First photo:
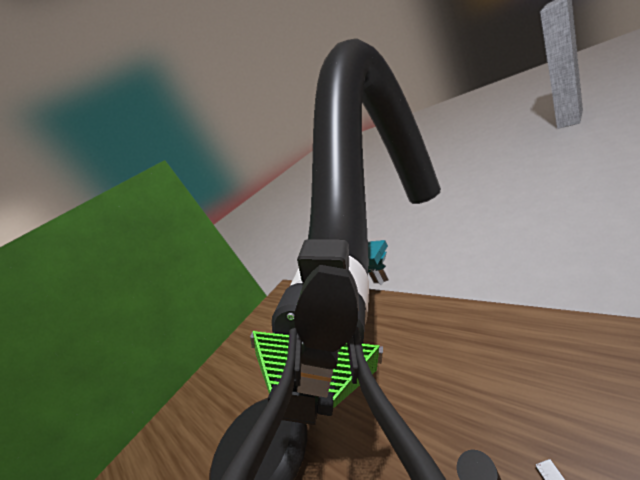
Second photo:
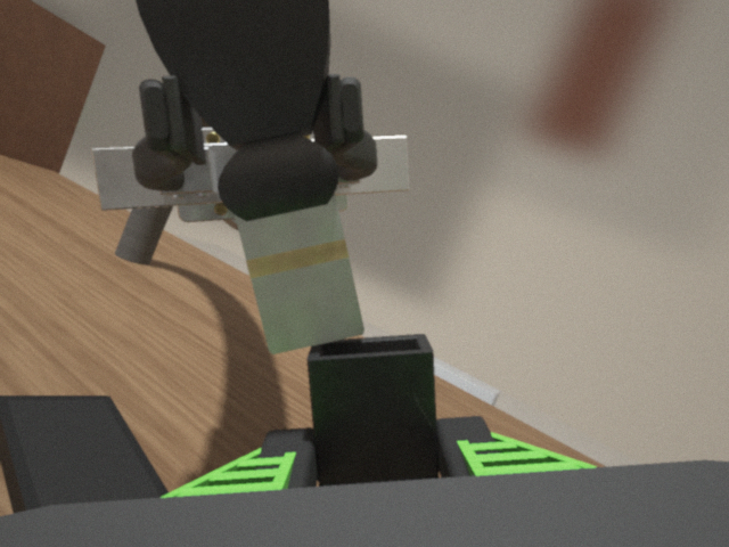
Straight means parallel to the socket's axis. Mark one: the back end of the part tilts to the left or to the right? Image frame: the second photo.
left

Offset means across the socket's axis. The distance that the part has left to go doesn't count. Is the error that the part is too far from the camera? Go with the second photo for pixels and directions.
Yes

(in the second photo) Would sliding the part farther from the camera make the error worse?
Yes

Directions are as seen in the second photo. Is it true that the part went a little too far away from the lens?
Yes

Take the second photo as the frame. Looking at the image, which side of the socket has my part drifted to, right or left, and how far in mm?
Left, 8.3 mm
